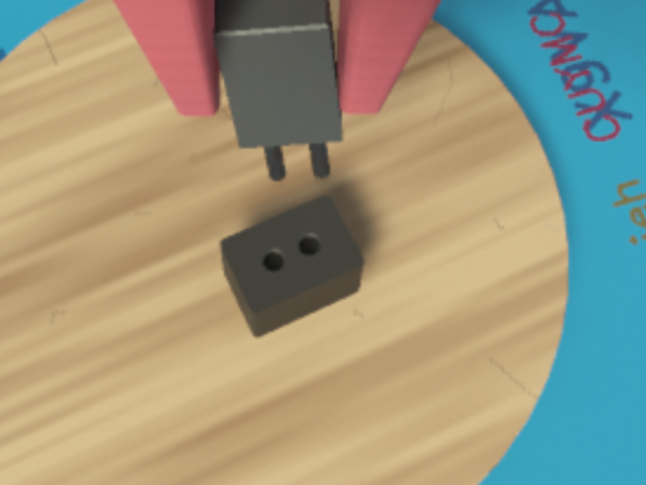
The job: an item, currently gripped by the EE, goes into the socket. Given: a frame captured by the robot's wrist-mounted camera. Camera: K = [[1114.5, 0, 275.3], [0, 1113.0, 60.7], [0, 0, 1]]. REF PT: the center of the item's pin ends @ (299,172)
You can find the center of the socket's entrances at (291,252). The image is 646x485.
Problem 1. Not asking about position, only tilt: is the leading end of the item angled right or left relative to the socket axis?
Right
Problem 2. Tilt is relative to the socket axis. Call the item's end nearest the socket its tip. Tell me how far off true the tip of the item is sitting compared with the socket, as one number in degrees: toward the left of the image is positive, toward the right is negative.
-7°
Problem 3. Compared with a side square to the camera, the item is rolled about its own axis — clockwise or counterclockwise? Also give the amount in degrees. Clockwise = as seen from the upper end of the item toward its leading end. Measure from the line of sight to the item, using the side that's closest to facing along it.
7° clockwise
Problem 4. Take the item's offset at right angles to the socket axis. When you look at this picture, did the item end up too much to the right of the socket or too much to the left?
right
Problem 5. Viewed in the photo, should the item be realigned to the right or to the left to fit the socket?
Left
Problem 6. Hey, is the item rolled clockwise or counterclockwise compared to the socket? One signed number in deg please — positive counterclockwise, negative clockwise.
-24
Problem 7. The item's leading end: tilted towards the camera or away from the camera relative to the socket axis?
Towards
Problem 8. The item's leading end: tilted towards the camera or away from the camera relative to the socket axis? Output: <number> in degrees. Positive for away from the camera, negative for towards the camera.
-10
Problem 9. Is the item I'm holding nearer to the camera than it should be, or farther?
It's farther than it should be.
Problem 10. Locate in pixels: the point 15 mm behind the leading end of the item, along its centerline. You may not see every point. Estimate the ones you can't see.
(285,89)
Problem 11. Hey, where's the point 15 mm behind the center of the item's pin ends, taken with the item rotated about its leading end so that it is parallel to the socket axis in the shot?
(300,109)
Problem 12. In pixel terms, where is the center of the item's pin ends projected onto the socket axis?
(292,189)
